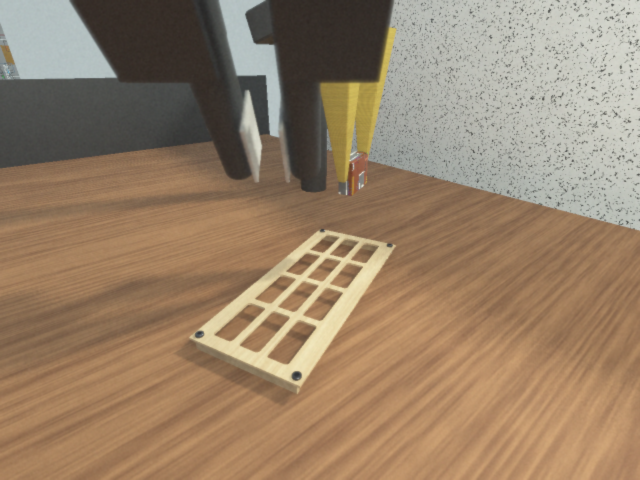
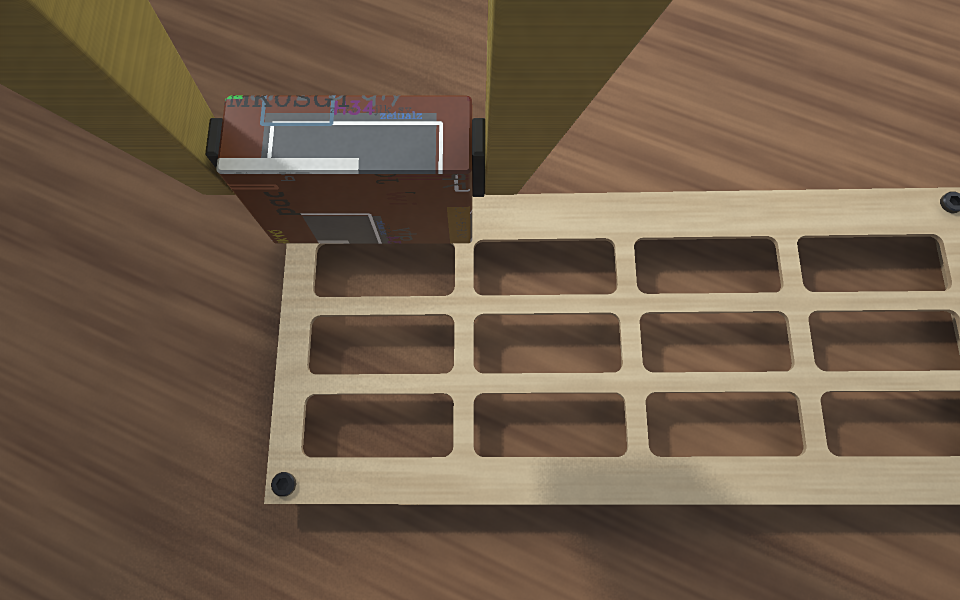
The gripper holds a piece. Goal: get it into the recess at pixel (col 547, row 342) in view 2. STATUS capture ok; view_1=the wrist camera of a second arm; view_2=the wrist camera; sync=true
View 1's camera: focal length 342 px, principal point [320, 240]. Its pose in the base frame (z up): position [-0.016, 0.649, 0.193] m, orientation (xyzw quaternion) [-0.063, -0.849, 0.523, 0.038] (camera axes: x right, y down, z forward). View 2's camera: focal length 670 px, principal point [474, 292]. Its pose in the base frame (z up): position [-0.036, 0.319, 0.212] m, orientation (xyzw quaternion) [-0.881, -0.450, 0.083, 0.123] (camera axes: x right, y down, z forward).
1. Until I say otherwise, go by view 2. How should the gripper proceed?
Swing the piece's rear end 2.0° left, pivoting on its leading end. Move the piece 40.2 mm right and 11.2 mm toward the bottom of the picture. Then guide it straight in.
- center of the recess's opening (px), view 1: [324, 268]
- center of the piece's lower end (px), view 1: [353, 188]
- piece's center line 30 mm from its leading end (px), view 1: [353, 158]
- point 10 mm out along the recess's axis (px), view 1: [324, 260]
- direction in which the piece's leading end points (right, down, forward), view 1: [0.02, 0.88, 0.48]
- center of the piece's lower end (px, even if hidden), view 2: [374, 212]
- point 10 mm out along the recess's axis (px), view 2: [549, 335]
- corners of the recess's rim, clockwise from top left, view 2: [473, 313], [619, 312], [623, 372], [473, 373]
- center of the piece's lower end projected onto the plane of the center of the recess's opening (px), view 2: [416, 308]
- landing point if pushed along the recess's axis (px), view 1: [350, 253]

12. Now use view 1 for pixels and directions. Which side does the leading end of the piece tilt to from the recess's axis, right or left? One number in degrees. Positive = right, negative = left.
0.8

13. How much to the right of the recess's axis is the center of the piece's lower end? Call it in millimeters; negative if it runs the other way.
26.5

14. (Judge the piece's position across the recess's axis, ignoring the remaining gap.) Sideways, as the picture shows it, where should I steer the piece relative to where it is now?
Further left
